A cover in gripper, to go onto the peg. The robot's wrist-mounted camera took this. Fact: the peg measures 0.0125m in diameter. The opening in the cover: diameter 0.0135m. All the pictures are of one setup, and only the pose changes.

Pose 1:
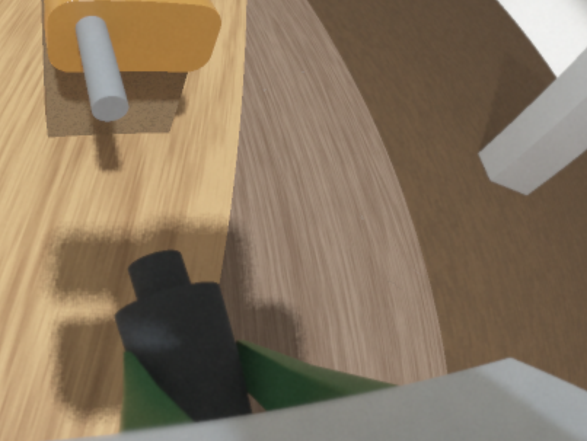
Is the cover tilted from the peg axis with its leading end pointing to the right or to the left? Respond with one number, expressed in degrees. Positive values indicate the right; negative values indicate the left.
-7
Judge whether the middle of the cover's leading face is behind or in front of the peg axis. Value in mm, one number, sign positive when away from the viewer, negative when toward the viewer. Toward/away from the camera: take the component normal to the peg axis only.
10
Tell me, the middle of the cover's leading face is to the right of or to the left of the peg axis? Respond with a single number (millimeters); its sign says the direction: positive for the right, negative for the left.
4
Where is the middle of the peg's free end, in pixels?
(110,108)

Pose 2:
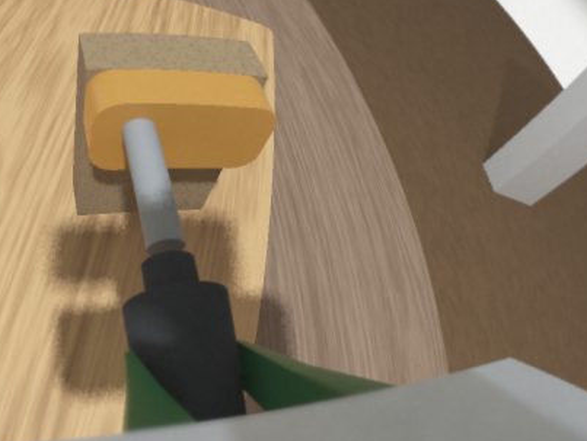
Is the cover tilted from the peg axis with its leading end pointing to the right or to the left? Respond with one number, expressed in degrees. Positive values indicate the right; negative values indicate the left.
0
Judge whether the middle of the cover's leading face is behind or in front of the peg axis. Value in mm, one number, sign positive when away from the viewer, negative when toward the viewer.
-3
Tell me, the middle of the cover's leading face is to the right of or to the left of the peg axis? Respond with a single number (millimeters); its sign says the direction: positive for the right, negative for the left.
0
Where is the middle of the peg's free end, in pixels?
(166,248)

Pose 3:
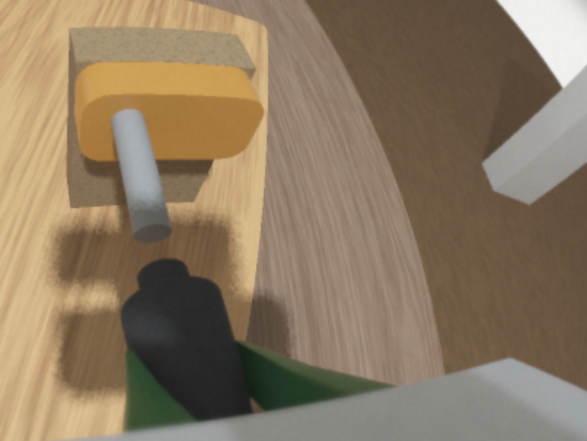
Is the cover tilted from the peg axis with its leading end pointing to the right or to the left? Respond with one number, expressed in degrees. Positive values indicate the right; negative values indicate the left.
-4
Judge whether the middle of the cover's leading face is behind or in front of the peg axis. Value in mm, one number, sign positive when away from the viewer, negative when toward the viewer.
5
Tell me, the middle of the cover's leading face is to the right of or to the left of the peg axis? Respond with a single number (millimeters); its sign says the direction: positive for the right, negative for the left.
0
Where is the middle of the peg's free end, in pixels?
(152,233)

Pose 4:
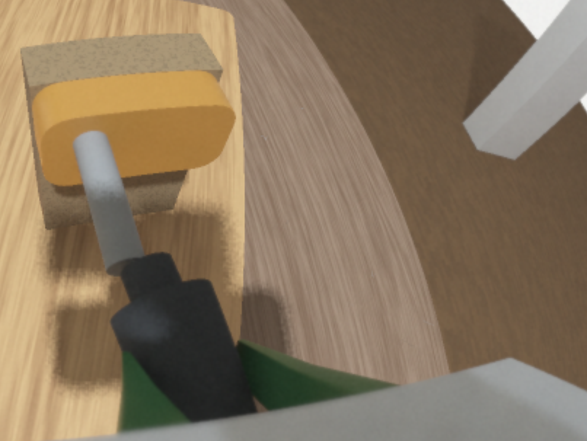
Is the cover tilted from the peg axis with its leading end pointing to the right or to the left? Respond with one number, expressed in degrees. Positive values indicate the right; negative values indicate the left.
-6
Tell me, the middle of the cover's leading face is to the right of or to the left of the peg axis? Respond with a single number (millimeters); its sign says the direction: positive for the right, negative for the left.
6
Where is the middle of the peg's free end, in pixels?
(126,267)

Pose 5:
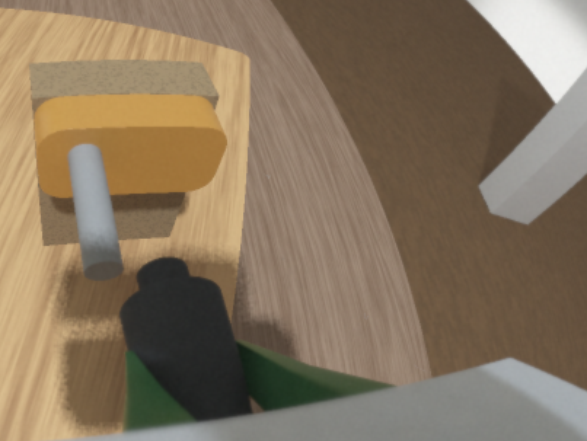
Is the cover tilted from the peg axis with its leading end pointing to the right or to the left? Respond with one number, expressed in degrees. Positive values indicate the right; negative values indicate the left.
-2
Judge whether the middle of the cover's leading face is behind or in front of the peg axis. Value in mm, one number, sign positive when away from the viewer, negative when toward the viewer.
5
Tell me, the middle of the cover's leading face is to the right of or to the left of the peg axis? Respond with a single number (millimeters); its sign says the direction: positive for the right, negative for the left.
18
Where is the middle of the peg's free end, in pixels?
(103,271)

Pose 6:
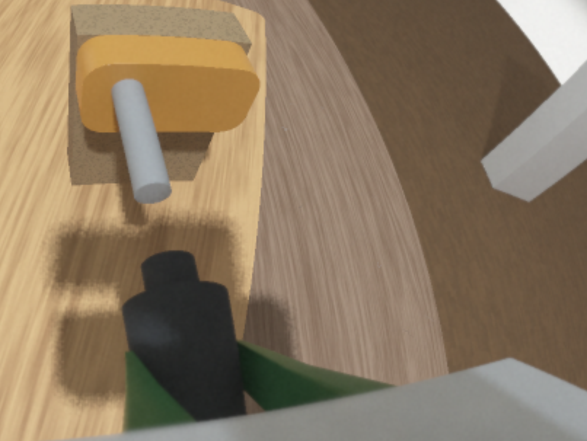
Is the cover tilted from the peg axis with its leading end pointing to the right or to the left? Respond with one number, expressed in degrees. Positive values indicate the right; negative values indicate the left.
0
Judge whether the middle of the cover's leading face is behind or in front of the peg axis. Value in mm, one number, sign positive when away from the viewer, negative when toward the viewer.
0
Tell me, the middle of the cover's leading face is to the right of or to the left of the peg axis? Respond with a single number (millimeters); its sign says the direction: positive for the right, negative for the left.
0
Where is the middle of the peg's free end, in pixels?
(153,193)

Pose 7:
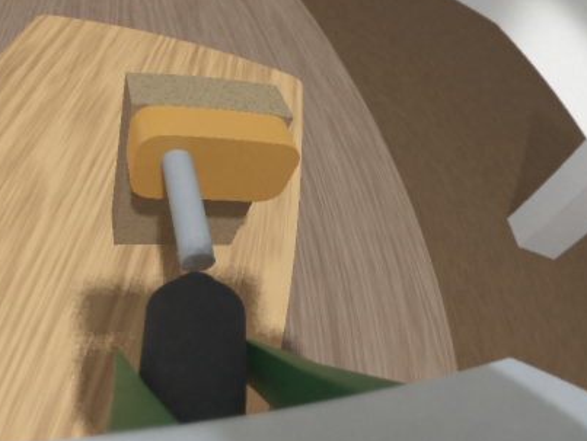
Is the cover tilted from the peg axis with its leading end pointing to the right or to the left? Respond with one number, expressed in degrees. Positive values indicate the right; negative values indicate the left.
7
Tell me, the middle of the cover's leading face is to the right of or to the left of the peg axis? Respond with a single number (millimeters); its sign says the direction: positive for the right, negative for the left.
-2
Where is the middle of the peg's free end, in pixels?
(197,263)

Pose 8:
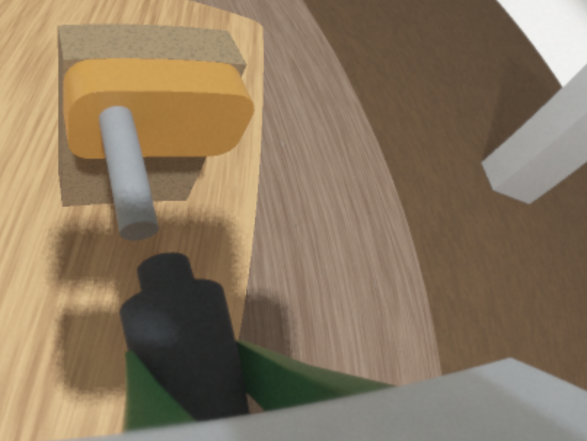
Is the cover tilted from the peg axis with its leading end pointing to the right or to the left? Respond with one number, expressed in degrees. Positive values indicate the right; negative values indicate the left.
-3
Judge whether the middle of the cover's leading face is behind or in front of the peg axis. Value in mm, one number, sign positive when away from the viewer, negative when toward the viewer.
1
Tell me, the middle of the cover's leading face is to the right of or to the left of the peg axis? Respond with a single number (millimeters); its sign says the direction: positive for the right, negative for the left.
5
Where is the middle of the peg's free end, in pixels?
(139,231)
